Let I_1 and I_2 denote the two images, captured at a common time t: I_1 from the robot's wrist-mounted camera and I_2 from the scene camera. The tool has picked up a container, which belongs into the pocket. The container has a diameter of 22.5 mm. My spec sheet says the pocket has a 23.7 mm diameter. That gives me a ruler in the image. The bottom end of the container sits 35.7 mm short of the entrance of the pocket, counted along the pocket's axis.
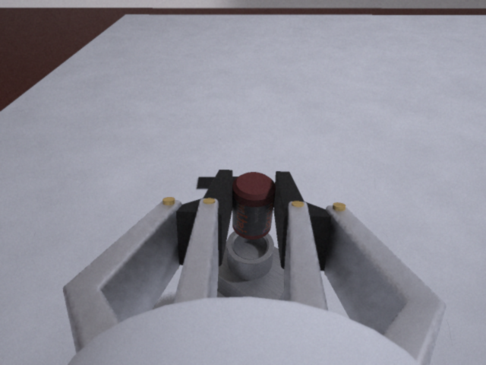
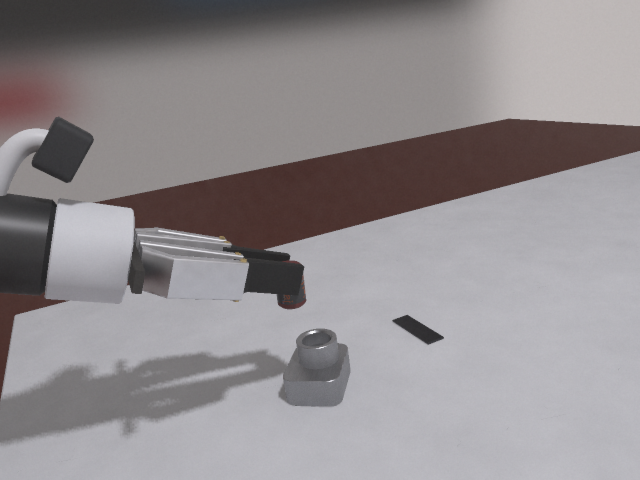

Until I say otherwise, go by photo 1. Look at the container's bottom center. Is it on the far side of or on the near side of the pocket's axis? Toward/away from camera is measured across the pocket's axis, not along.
near side

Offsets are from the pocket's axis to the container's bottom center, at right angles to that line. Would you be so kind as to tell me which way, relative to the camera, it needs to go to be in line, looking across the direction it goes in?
Away from the camera
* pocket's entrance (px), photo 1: (250,243)
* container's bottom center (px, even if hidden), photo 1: (251,226)
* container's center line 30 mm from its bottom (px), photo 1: (254,187)
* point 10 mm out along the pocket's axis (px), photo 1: (250,234)
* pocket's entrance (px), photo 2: (316,338)
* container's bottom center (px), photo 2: (292,304)
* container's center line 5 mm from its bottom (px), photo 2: (291,298)
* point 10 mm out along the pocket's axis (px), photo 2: (314,327)
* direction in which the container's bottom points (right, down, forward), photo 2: [0.09, 0.94, 0.33]
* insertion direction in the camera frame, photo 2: [0.12, 0.94, 0.32]
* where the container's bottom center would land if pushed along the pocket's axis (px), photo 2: (298,344)
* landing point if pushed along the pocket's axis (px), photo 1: (250,263)

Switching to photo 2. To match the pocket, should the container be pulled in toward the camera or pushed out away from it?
Pushed out

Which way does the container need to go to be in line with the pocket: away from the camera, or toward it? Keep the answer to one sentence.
It needs to go away from the camera.
